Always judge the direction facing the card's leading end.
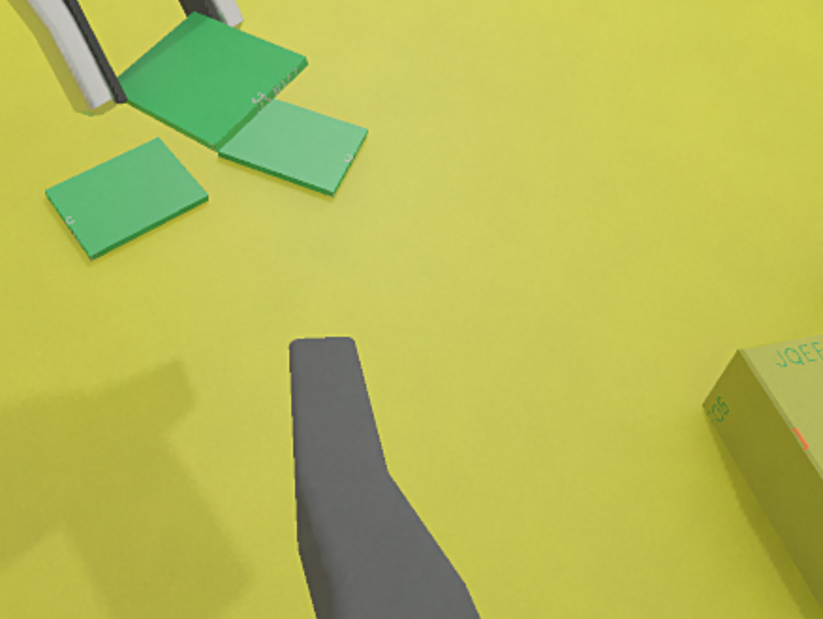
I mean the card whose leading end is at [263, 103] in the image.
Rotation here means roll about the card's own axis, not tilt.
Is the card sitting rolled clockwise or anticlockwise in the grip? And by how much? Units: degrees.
12° anticlockwise
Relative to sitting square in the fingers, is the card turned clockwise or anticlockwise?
Anticlockwise
